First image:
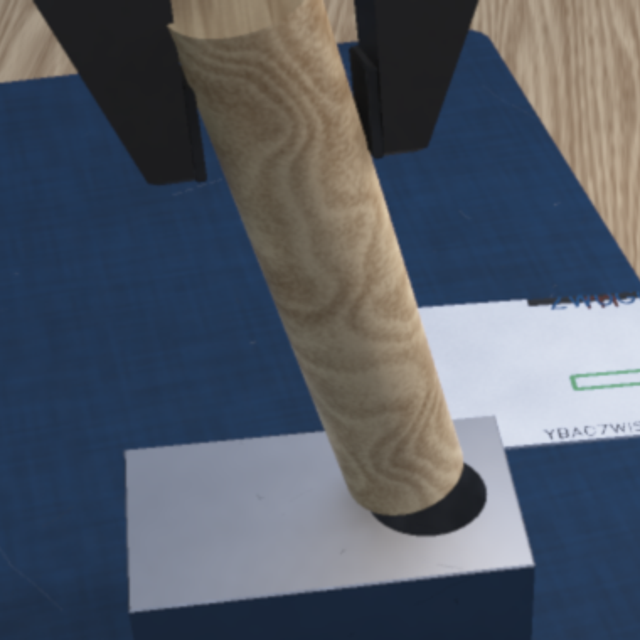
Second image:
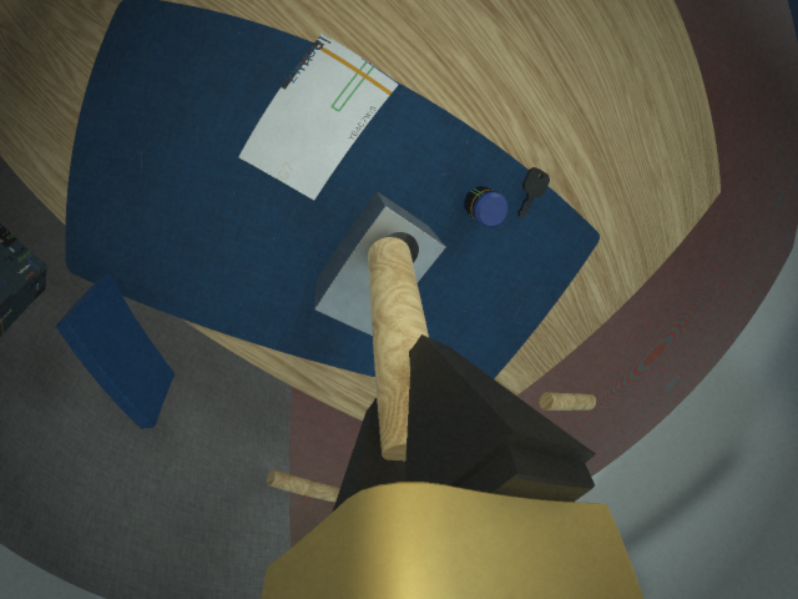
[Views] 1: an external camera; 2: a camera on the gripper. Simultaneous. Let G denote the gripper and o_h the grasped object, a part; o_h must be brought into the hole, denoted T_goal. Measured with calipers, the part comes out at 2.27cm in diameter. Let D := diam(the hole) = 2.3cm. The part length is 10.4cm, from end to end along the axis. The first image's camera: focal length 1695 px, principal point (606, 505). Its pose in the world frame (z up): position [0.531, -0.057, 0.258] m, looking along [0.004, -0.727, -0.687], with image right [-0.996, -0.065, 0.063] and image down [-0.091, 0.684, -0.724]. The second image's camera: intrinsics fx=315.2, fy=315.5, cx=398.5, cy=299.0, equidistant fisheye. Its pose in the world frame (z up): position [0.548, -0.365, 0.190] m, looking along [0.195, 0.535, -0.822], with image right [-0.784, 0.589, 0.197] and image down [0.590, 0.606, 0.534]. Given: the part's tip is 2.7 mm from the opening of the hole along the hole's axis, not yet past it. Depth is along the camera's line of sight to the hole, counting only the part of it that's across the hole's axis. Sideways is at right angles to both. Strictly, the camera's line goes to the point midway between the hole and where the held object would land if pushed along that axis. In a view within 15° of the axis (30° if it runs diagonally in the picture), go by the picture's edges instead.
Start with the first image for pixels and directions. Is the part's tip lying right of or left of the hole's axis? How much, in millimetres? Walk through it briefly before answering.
Tip at (404, 469), hole at (426, 493)
Gap along the axis ≈ 2.7 mm
Pushed straight in, it lands at (405, 479)
Its miss has a component of 21.1 px left
Scale that way ≈ 5.28 px/mm
Offset = 21.1 / 5.28 = 4.0 mm
Final answer: Left, 4.0 mm

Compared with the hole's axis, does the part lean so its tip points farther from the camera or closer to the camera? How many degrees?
Farther, 5 degrees

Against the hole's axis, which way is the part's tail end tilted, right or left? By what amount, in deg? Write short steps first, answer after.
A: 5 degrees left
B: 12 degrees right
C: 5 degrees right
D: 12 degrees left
Tip at (404, 469)
50 mm back along its center line: (336, 272)
If it were straight, that would be at (399, 251)
The difference has a component of 63.5 px left
At about 5.98 px/mm, that's 63.5 / 5.98 = 10.6 mm
Its tail end leans asin(10.6 / 50) = 12° that way, so its tip points right
Final answer: D

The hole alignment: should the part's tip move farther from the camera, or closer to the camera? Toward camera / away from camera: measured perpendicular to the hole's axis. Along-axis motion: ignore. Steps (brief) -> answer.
The first image: tip at (404, 469), hole at (426, 493)
The second image: tip at (389, 254), hole at (398, 251)
Let g be the gap along the axis, d the offset away from the first image's camera, and s the offset to the right in the first image
s ≈ -4.0 mm
In the first image it looks 4.7 mm out along the axis: 0.73 g + 0.69 d + 0.01 s = 4.7
In the second image it looks -0.7 mm out along the axis: 0.45 g - 0.82 d - 0.34 s = -0.7
Solving: g = 2.7 mm, d = 4.0 mm
Final answer: Closer
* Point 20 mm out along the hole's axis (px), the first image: (425, 413)
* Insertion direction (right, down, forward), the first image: [-0.06, 0.72, 0.69]
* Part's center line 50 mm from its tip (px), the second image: (398, 326)
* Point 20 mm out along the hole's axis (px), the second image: (406, 268)
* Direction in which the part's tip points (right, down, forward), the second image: [-0.11, -0.71, 0.70]
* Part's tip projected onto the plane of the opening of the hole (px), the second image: (388, 252)

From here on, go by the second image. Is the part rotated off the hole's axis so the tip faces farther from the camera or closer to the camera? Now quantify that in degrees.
Closer, 10 degrees

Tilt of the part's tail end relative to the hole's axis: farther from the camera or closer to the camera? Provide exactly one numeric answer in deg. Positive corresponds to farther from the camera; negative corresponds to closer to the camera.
10
